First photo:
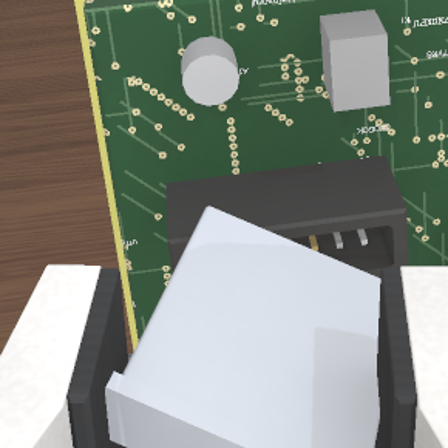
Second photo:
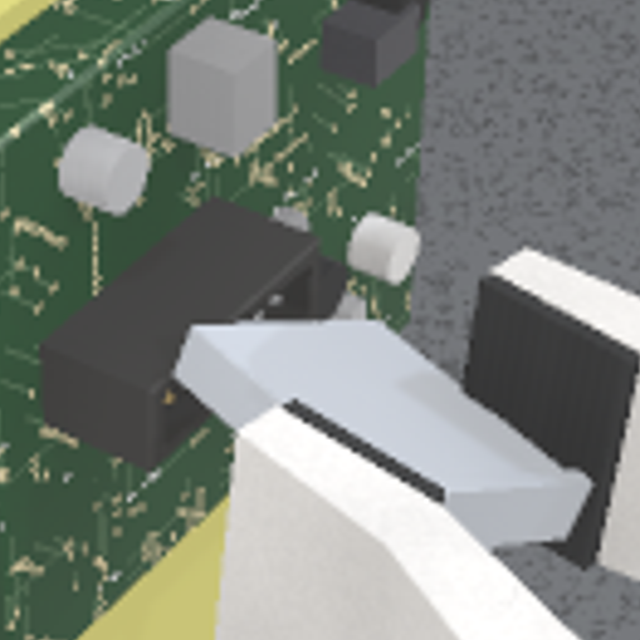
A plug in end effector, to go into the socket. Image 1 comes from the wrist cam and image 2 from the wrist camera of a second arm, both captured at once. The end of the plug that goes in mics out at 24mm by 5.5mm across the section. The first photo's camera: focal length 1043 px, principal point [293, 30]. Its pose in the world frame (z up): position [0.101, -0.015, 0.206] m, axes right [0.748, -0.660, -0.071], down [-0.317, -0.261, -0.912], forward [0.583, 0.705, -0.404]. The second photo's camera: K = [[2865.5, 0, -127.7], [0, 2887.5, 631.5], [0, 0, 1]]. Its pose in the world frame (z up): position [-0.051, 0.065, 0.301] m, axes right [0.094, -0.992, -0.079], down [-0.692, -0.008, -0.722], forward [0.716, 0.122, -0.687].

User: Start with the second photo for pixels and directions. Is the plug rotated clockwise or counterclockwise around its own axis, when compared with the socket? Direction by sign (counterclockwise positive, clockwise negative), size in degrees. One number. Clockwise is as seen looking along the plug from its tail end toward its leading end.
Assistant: -24
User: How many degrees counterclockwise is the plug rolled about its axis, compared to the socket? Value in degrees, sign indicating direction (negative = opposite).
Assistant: -24
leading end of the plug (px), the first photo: [298, 262]
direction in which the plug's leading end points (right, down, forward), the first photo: [0.21, -0.42, 0.88]
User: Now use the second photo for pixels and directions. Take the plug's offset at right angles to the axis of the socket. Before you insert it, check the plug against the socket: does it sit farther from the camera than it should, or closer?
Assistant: Closer
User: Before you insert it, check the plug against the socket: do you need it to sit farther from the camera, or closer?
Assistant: Farther
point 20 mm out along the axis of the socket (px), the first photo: [316, 378]
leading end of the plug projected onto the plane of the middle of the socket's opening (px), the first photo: [293, 242]
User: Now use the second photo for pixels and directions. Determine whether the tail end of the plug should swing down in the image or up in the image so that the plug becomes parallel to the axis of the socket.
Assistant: up
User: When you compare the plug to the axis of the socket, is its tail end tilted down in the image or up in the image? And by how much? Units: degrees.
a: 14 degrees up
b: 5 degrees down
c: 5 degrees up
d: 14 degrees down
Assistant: d
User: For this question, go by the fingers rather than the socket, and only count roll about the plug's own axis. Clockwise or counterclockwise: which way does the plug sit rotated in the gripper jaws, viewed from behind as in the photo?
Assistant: Clockwise
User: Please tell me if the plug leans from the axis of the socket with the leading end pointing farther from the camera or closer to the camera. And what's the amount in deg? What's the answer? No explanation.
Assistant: farther, 14 degrees
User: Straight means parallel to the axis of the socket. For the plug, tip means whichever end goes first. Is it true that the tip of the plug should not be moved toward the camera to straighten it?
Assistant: No
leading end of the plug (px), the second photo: [276, 346]
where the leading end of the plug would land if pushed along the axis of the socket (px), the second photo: [241, 331]
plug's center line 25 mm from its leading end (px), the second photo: [448, 492]
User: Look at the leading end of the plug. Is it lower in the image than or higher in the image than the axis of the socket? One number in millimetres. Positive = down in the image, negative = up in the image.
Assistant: -2.0
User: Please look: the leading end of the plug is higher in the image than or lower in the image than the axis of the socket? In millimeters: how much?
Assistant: higher, 2.0 mm
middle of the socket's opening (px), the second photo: [239, 354]
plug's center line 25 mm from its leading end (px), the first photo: [241, 429]
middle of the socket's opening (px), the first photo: [291, 259]
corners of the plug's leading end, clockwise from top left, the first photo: [207, 203], [405, 287], [387, 321], [194, 238]
